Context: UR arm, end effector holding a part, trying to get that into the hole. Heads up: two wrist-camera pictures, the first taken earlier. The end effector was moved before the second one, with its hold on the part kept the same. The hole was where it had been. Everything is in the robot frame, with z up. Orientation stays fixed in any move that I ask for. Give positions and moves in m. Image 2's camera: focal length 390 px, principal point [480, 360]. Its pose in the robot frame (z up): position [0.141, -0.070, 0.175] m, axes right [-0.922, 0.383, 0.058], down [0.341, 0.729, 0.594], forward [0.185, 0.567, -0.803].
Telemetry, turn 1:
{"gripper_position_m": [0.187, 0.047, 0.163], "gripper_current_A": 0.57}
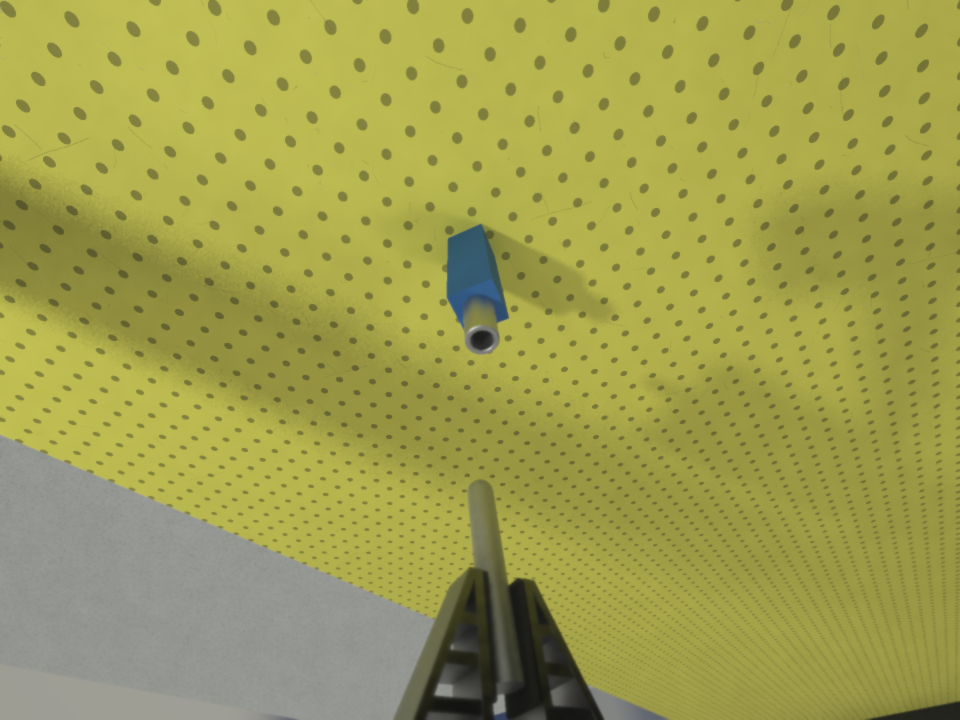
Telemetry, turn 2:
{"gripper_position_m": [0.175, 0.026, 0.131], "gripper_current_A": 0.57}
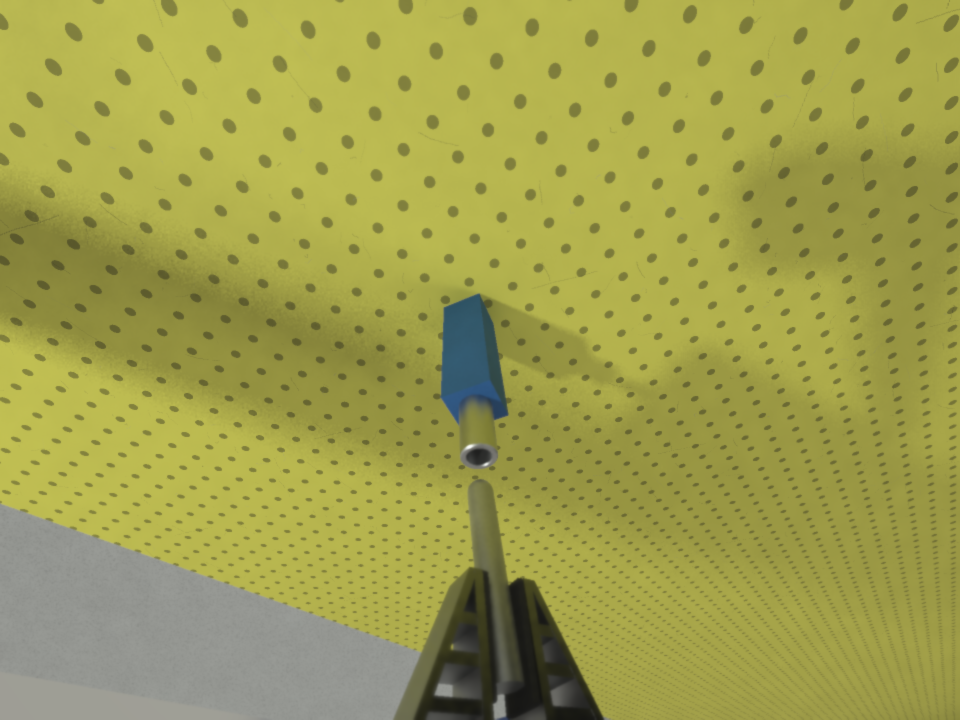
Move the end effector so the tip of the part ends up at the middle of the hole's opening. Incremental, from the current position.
[-0.001, -0.001, -0.009]

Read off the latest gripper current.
0.57 A
